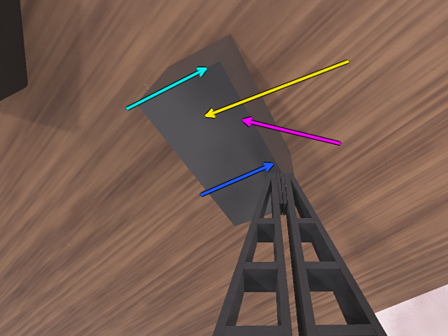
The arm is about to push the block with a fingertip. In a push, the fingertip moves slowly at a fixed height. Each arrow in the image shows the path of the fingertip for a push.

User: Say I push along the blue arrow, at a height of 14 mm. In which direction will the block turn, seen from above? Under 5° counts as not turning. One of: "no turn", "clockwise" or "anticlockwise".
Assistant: anticlockwise
